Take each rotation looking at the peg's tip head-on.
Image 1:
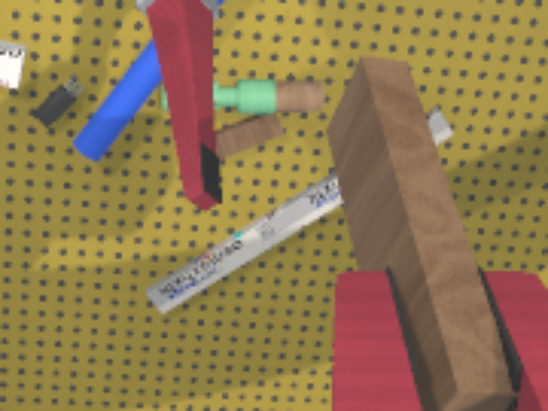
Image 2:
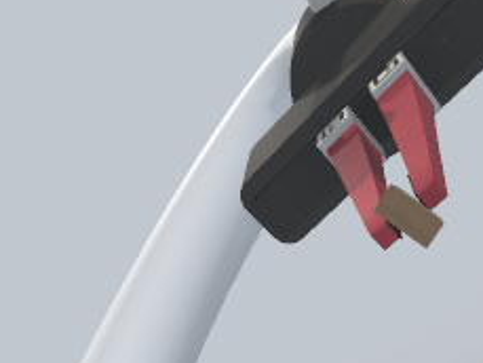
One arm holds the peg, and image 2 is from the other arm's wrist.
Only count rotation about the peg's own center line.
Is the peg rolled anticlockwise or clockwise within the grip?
Anticlockwise
